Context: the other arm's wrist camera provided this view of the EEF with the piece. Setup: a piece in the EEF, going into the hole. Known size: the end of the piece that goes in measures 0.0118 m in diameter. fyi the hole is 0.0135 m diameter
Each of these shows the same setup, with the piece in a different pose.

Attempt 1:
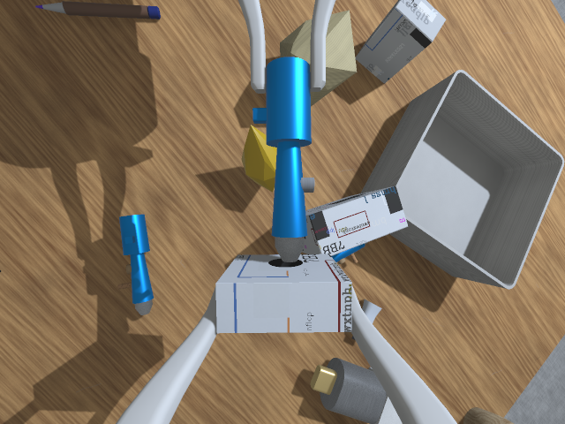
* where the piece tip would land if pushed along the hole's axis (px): (289, 262)
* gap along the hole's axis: 1 mm

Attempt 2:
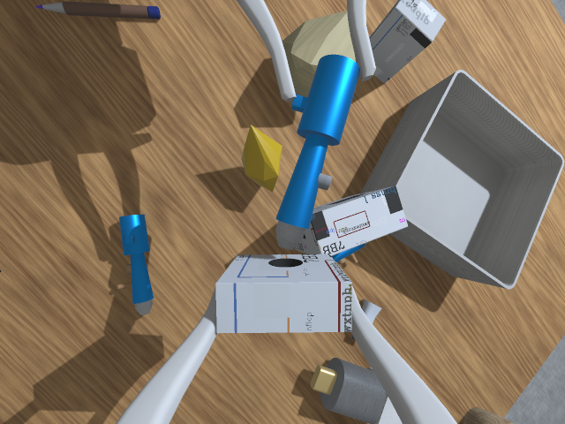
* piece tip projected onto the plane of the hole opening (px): (285, 260)
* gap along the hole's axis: 6 mm

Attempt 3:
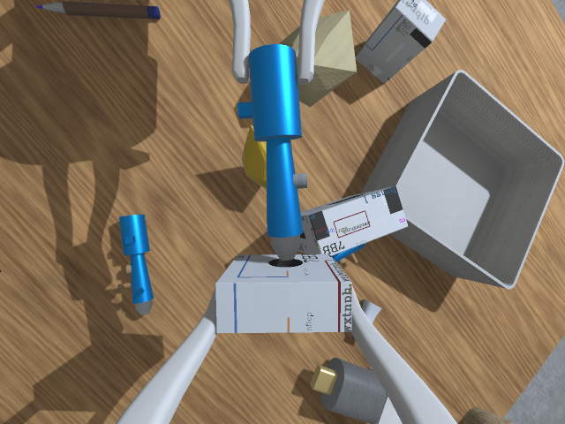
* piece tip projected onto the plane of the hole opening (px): (287, 262)
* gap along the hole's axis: 2 mm

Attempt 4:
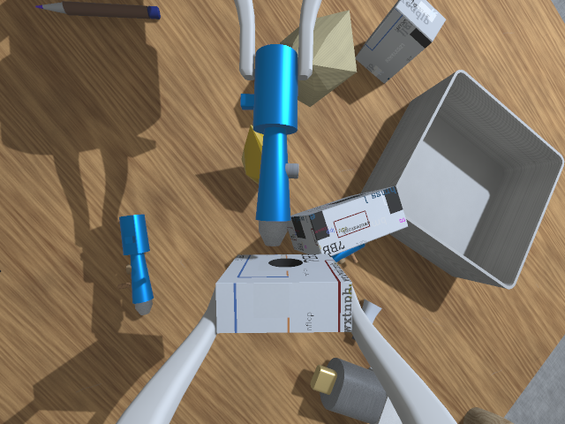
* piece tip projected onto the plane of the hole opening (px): (272, 261)
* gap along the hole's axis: 7 mm

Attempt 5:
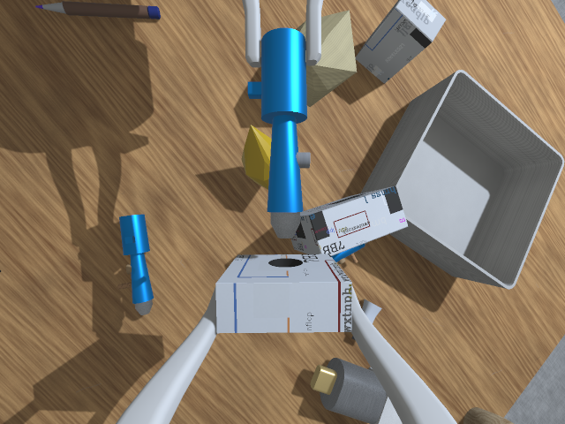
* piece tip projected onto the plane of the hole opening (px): (285, 262)
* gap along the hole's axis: 10 mm

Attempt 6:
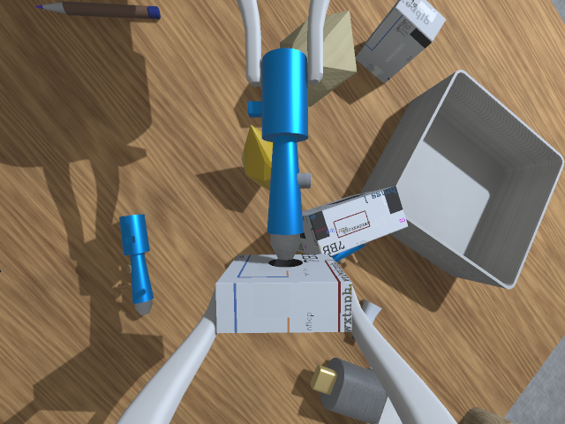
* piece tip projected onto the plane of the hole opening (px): (285, 263)
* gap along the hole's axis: 2 mm

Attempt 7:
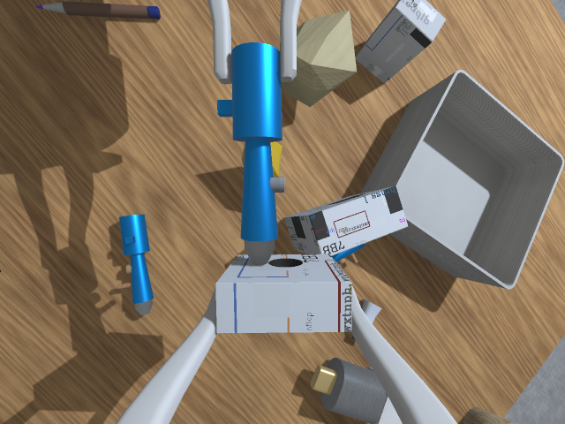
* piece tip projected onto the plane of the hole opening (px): (260, 264)
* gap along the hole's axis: 1 mm

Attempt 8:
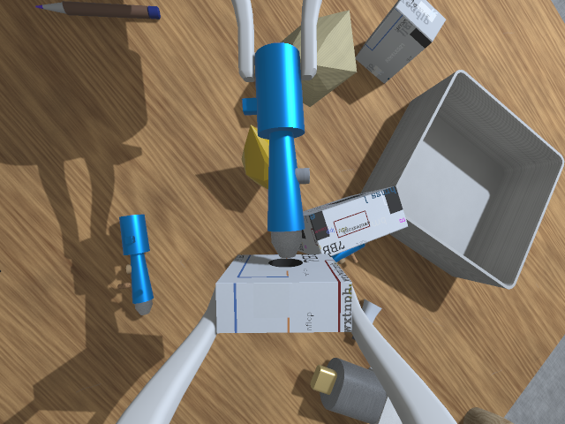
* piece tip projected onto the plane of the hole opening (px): (287, 265)
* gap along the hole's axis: 4 mm
